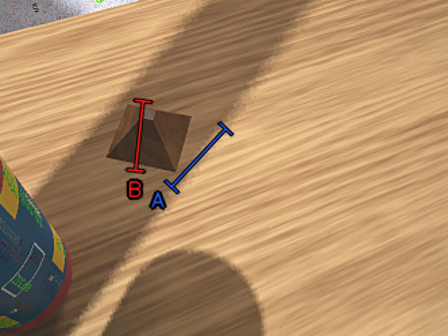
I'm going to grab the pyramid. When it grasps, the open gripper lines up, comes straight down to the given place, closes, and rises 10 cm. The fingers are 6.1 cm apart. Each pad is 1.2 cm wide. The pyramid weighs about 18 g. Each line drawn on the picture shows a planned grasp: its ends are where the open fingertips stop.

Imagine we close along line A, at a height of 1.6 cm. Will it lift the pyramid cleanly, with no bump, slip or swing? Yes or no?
No
